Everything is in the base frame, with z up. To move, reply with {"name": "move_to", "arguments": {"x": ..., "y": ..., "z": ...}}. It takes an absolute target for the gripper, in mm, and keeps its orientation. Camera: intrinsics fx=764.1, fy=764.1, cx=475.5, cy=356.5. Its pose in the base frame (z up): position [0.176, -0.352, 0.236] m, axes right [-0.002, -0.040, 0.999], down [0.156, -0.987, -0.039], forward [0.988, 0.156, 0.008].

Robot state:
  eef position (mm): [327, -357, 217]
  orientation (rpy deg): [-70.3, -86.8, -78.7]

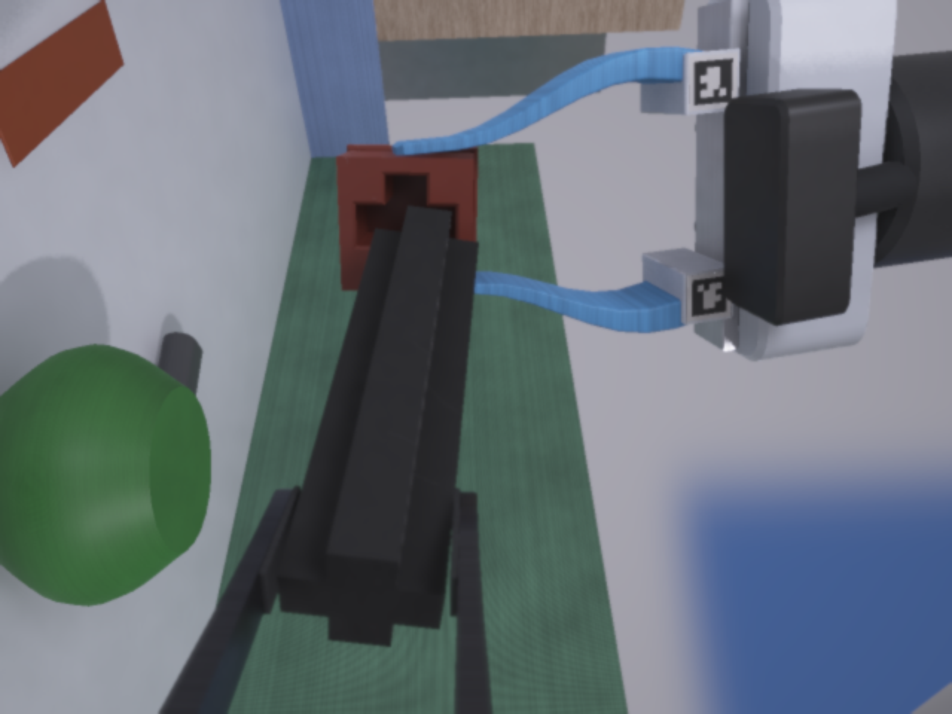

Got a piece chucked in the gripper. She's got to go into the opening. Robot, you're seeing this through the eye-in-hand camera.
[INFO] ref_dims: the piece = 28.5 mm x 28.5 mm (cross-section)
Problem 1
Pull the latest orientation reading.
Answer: [-70.3, -86.8, -78.7]
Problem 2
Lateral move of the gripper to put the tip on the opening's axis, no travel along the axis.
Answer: {"name": "move_to", "arguments": {"x": 324, "y": -352, "z": 211}}
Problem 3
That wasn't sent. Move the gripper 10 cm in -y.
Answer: {"name": "move_to", "arguments": {"x": 327, "y": -457, "z": 217}}
